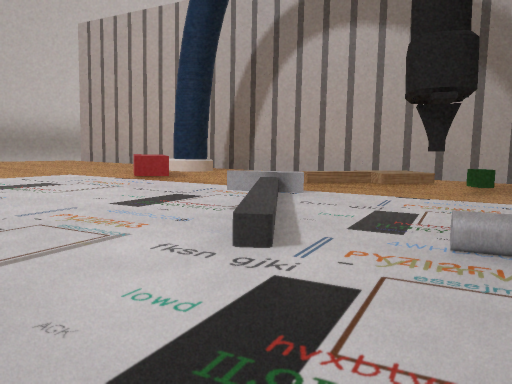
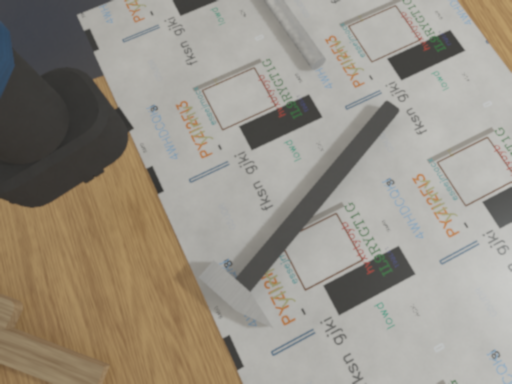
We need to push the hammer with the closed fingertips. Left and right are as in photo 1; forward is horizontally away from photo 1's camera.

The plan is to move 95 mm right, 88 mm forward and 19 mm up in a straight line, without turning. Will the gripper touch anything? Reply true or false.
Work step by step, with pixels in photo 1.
Path of the gripper's tip: (436, 151) to (484, 137)
Height above the table: 44 mm to 63 mm
Nothing is in the way.
Answer: false
